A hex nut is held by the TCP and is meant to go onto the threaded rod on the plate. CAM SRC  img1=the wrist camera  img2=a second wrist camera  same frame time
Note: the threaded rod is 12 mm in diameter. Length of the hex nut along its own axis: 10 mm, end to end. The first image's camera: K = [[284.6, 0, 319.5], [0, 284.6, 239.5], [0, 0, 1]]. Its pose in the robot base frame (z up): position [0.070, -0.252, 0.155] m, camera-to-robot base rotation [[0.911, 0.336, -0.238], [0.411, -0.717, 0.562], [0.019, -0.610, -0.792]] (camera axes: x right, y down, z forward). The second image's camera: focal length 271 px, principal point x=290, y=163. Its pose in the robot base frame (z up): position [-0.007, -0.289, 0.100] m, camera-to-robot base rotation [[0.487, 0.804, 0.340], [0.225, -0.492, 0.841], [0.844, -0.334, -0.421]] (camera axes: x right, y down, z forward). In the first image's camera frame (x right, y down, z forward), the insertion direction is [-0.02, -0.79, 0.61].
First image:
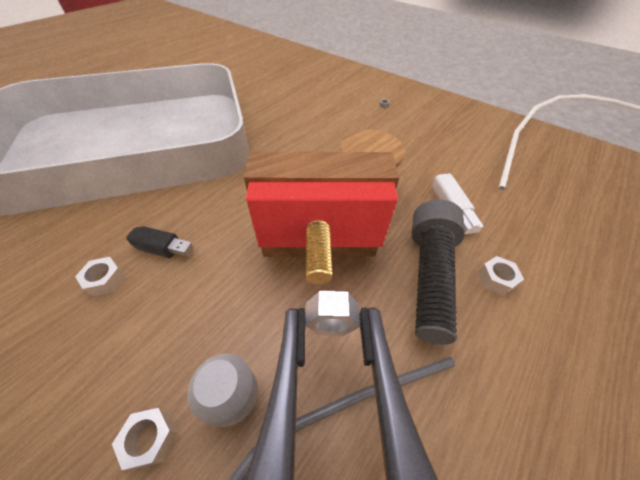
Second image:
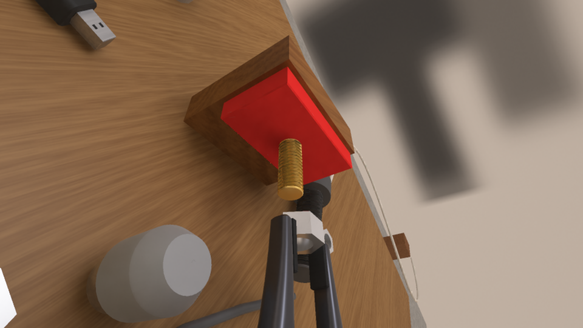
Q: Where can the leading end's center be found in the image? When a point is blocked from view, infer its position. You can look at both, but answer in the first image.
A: x=332, y=302
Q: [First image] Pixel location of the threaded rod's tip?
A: x=319, y=278
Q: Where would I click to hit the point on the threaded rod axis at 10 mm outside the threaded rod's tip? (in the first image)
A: x=319, y=298
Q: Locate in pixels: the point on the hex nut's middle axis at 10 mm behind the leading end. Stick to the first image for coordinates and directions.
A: x=332, y=325
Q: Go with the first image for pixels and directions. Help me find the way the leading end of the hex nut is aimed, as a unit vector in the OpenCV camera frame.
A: [0.02, -0.76, 0.65]
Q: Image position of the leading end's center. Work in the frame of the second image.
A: x=296, y=222
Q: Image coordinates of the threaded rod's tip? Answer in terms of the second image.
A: x=290, y=194
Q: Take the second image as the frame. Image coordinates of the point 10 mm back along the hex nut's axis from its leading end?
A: x=297, y=244
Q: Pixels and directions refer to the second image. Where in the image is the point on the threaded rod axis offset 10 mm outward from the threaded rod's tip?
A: x=290, y=214
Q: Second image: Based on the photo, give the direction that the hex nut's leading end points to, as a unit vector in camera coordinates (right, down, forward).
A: [-0.02, -0.75, 0.66]
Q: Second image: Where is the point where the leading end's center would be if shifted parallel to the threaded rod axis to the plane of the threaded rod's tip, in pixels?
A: x=296, y=199
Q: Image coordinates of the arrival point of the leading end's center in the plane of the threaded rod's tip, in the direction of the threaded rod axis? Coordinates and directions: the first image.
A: x=331, y=278
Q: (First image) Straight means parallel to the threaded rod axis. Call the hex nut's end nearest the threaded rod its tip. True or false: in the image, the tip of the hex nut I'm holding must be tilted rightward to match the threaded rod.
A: False
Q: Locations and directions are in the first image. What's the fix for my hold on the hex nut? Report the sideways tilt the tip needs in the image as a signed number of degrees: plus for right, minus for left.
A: -2°
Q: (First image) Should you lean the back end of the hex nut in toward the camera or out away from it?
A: away
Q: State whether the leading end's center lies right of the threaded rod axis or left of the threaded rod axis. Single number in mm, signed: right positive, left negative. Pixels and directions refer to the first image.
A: 5
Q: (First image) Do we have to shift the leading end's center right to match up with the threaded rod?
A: No
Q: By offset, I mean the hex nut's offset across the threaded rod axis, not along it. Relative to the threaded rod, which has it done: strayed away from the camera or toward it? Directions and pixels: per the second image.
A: away
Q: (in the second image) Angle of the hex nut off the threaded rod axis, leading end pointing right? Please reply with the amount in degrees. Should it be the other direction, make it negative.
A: -1
